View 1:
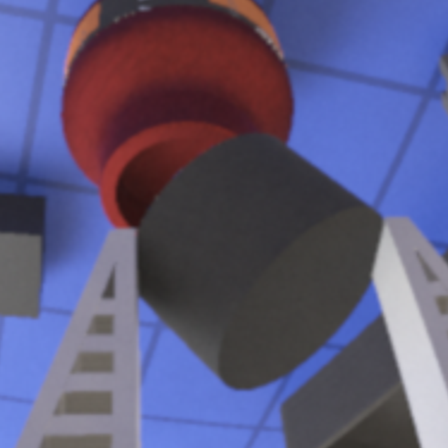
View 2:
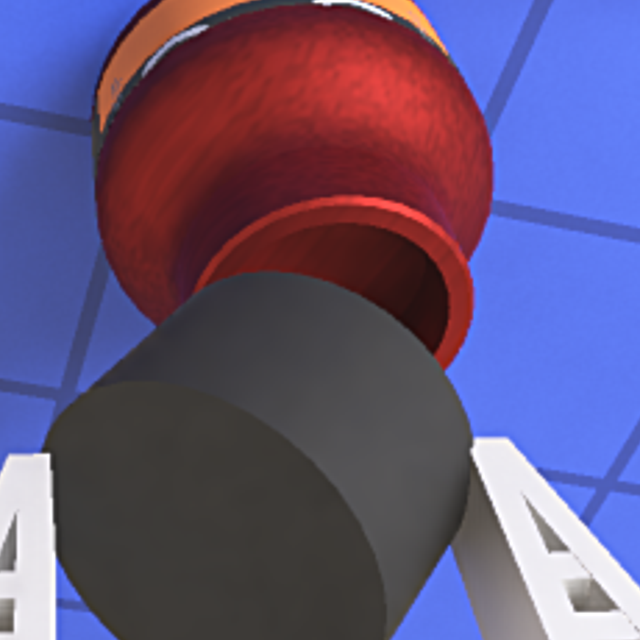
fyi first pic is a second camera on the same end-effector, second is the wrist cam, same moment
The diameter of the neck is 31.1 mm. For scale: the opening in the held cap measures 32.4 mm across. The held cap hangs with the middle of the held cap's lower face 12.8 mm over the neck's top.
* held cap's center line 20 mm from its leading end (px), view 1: (297, 295)
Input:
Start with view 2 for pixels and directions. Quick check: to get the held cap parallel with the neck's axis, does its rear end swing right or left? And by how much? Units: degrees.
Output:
right, 32°
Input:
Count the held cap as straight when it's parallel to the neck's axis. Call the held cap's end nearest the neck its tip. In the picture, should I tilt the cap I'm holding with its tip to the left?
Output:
Yes
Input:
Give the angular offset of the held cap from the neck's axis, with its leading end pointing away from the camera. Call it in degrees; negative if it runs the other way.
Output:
15
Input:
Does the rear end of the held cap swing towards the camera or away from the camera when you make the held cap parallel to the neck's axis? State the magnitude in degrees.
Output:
away, 15°
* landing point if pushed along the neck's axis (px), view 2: (286, 352)
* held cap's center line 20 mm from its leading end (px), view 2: (210, 540)
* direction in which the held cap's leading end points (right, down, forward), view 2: [0.55, -0.44, 0.71]
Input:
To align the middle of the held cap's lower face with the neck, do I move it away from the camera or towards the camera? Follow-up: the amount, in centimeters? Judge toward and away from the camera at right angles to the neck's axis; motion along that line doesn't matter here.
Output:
towards, 0.2 cm
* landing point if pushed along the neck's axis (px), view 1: (209, 177)
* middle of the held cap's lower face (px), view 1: (215, 224)
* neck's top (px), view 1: (184, 194)
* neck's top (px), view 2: (331, 323)
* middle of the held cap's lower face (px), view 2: (305, 427)
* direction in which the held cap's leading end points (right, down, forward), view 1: [-0.59, -0.49, 0.64]
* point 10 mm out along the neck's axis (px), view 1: (187, 230)
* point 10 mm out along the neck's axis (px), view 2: (348, 381)
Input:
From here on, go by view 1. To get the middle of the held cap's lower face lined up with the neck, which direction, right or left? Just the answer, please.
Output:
left
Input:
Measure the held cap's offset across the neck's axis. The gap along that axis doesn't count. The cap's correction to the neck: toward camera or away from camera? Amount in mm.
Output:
Away from camera, 3 mm.
